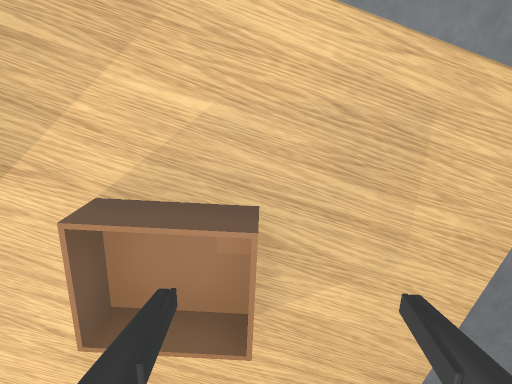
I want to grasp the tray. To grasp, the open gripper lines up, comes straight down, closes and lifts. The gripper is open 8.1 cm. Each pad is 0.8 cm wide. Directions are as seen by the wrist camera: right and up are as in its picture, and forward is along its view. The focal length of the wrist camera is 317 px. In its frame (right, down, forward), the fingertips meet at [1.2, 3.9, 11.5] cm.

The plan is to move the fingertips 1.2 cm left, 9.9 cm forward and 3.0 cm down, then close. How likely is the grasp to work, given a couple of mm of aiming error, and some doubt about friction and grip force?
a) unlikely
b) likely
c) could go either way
c
